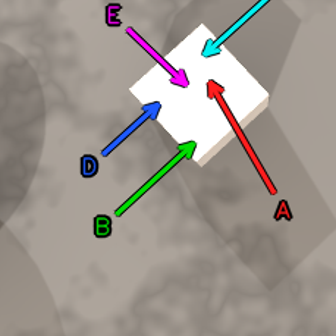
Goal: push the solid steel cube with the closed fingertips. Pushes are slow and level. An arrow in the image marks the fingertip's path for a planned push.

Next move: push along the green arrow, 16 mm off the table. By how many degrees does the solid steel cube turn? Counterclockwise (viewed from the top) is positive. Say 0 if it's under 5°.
16
